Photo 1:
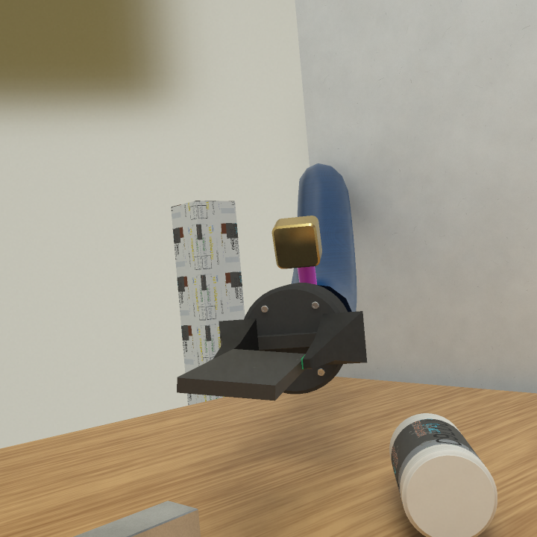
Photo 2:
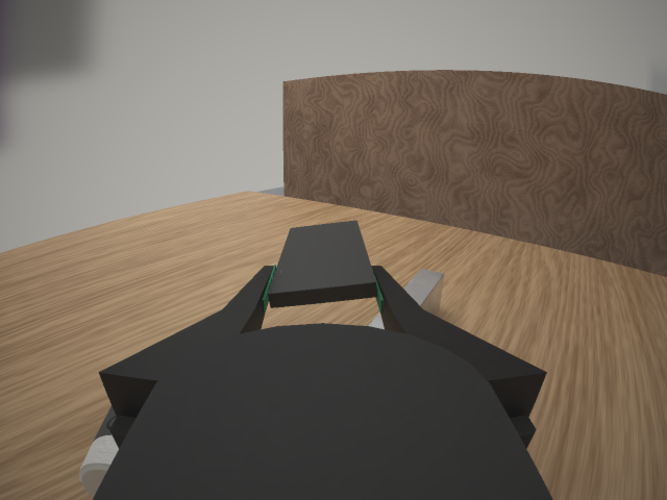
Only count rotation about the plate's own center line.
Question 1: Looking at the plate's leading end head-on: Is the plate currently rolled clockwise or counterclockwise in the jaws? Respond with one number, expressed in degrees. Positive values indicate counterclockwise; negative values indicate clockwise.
-7
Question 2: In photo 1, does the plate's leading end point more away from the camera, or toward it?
Toward
